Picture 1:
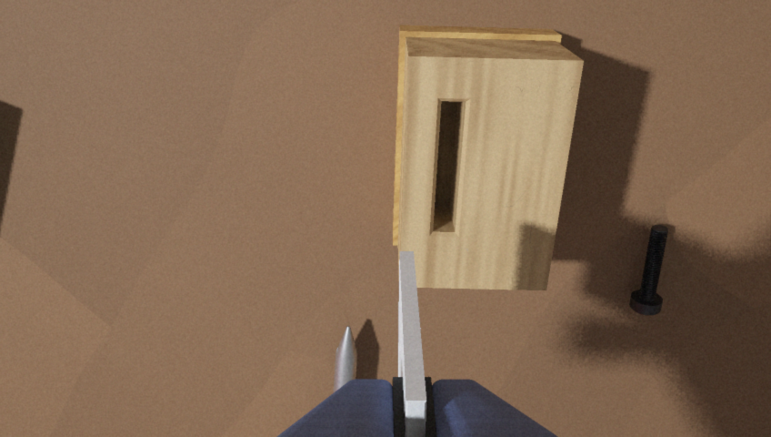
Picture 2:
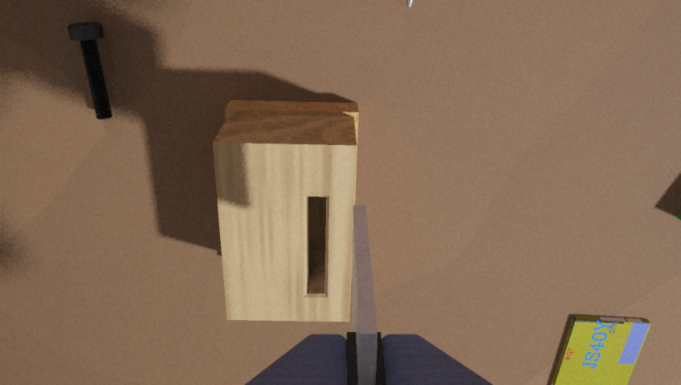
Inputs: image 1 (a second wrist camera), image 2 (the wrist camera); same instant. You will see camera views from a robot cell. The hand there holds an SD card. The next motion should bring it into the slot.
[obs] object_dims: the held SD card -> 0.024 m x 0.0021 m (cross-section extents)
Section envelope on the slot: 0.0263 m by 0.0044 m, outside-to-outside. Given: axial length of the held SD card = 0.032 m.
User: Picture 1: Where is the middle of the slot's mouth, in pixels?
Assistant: (448, 171)

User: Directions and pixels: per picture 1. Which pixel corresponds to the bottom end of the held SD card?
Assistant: (405, 318)

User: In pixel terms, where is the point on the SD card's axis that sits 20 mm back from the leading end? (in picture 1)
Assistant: (409, 408)

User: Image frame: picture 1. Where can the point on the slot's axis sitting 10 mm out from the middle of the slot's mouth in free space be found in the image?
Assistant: (453, 192)

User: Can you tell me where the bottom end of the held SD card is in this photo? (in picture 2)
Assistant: (358, 265)

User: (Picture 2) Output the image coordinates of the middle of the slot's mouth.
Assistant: (315, 248)

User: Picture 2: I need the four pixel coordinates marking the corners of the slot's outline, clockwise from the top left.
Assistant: (306, 197), (326, 198), (324, 295), (306, 295)

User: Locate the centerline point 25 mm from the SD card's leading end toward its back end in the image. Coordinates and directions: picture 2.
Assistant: (363, 369)

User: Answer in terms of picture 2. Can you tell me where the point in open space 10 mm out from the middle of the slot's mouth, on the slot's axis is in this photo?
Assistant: (314, 273)

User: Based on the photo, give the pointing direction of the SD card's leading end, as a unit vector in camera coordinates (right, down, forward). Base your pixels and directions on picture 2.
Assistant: [0.00, -0.43, 0.90]

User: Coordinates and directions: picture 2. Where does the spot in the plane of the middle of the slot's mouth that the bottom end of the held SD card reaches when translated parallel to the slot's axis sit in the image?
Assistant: (353, 195)

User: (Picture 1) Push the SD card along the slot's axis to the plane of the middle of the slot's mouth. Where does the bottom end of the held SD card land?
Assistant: (402, 235)

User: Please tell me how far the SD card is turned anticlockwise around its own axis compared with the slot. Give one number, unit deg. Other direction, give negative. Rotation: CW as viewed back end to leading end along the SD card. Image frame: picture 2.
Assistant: 1

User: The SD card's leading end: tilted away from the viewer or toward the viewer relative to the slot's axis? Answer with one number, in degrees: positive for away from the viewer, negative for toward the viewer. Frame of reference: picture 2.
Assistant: 0

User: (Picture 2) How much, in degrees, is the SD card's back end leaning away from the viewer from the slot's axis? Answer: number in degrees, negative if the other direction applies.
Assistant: 0

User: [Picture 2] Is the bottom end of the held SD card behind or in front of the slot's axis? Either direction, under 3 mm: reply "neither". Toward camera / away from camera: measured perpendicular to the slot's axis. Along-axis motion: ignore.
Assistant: In front

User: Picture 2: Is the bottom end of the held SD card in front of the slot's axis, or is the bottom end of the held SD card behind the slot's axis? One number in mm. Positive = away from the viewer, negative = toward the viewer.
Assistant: -13.8

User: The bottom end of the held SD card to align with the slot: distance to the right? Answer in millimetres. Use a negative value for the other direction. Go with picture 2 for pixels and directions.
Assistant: -8.5

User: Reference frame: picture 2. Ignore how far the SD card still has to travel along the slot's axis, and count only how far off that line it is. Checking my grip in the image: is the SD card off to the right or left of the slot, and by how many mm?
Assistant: Right, 8.5 mm

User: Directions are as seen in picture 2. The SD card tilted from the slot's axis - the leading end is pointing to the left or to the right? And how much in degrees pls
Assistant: 0 degrees
